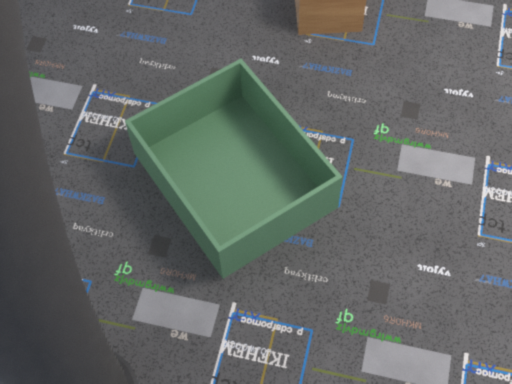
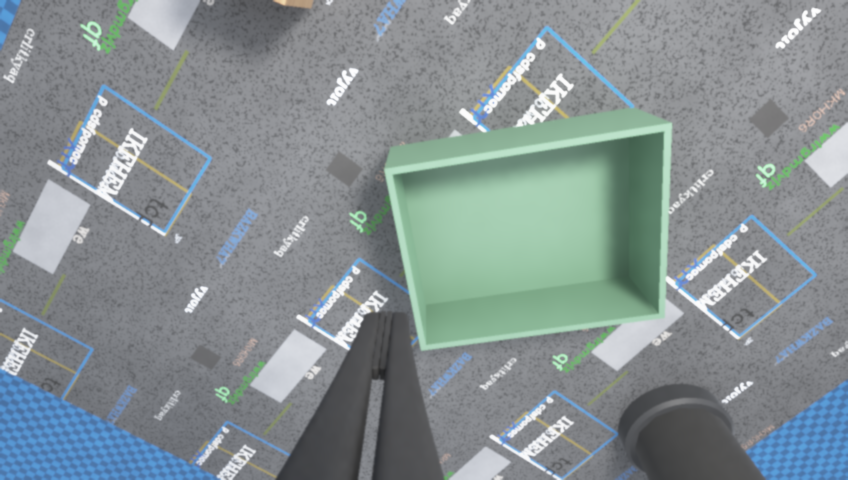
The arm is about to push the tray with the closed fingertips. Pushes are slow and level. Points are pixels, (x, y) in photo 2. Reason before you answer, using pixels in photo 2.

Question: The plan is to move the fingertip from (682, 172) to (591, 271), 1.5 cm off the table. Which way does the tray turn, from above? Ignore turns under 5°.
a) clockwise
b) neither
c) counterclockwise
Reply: Center of mass: (523, 226)
Looking along the push, its line passes 6.4 cm left of the center of mass.
Pushing on the left turns it clockwise.
Answer: a
